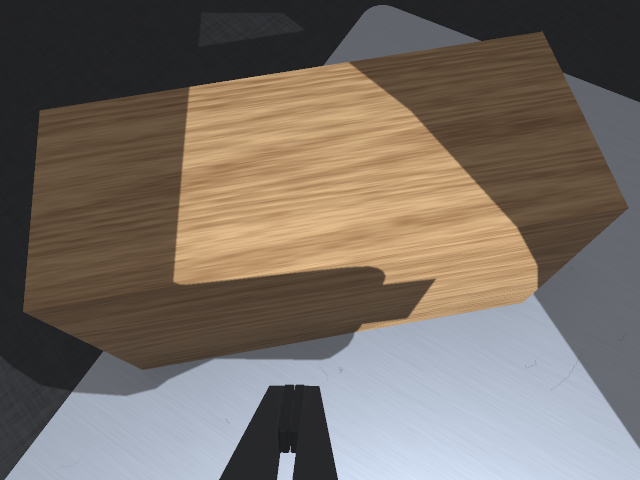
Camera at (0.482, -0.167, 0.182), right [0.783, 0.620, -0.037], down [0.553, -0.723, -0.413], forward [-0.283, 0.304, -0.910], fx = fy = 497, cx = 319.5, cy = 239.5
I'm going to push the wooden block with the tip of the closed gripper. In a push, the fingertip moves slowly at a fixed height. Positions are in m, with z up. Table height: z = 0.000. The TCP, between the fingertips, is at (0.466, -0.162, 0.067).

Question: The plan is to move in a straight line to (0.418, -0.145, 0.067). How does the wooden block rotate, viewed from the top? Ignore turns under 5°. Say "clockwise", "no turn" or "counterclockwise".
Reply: clockwise

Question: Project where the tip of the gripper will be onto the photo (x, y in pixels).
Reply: (194, 224)

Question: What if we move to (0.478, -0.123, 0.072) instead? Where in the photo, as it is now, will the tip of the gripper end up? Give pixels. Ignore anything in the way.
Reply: (441, 287)
